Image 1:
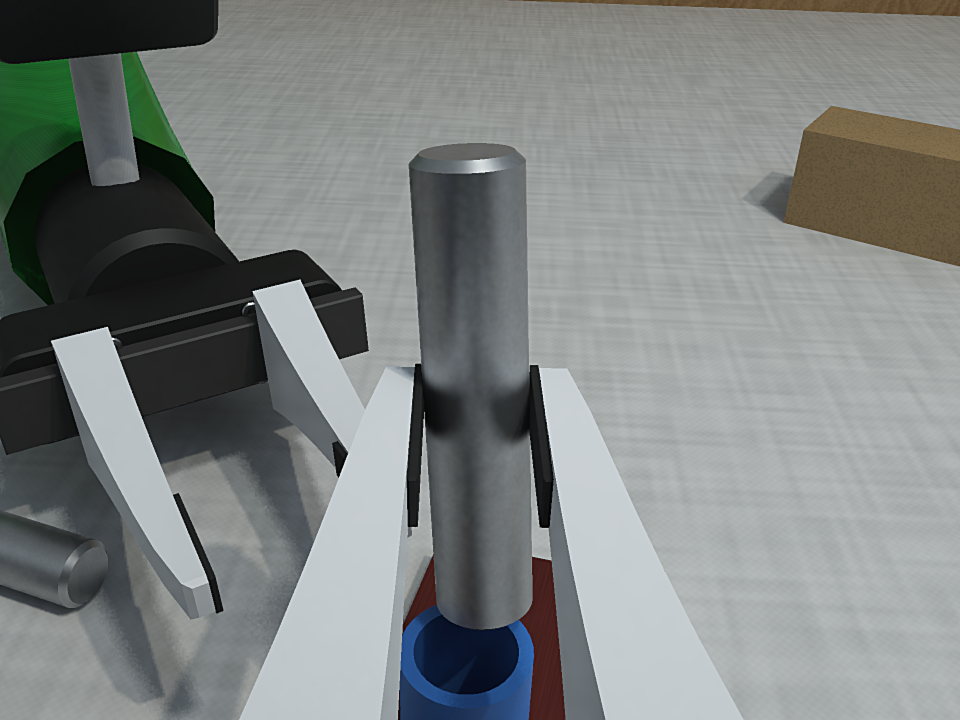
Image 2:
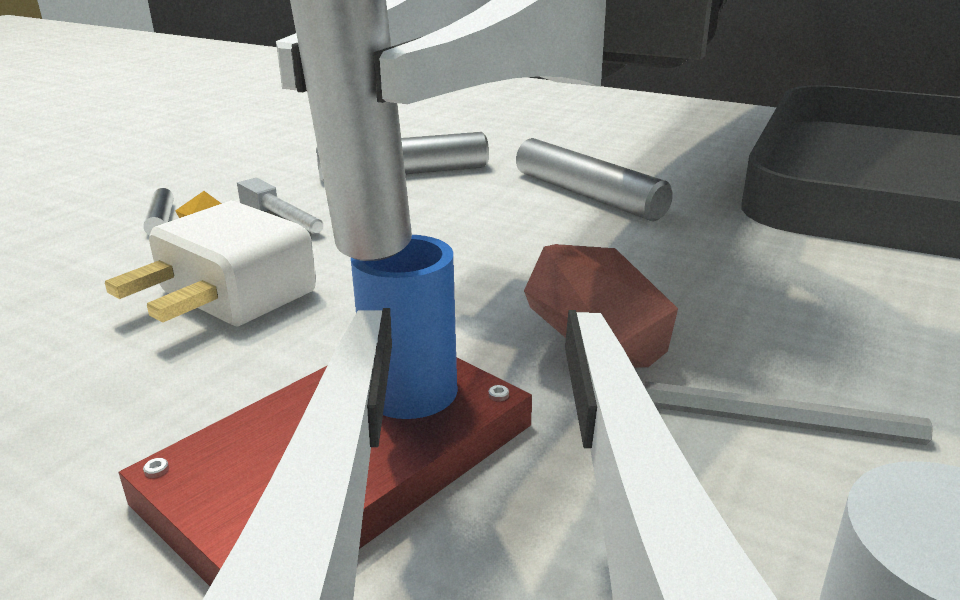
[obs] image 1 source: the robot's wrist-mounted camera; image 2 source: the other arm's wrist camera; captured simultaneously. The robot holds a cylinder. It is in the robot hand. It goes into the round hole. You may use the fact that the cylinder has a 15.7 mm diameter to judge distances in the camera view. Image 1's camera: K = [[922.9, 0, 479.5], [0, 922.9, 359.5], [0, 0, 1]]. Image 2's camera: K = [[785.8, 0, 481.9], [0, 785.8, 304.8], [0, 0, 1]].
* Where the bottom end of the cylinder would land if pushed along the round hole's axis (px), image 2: (375, 262)
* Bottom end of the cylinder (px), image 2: (374, 242)
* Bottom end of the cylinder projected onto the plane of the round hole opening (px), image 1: (483, 623)
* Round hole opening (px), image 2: (402, 254)
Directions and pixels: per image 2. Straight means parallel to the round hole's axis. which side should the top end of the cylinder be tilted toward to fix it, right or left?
right
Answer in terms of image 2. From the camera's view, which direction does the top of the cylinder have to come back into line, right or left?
Right
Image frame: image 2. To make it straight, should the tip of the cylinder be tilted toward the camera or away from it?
The tip should be tilted 10° toward the camera.
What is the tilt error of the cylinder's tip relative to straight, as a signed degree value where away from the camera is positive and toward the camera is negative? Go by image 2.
+10°
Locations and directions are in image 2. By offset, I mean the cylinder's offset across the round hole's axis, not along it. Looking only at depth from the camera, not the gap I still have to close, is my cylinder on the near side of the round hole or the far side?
It's on the near side.
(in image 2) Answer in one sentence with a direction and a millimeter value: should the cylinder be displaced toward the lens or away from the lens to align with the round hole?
It should be displaced 2.9 mm away from the lens.
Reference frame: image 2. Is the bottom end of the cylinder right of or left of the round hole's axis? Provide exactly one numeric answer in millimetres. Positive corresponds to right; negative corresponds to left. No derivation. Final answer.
-5.6
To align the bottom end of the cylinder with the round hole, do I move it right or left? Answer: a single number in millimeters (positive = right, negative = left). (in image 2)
5.6
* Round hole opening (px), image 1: (466, 650)
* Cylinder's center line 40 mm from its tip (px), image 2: (346, 52)
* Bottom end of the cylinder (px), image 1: (484, 604)
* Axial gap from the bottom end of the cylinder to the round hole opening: 4.5 mm
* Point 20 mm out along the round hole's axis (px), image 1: (468, 560)
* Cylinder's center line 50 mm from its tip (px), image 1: (473, 318)
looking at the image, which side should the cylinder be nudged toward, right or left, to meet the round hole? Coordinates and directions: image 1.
left
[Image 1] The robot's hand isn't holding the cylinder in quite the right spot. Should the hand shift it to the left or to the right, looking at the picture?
It should shift it to the left.
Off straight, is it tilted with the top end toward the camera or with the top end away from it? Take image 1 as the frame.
Top away
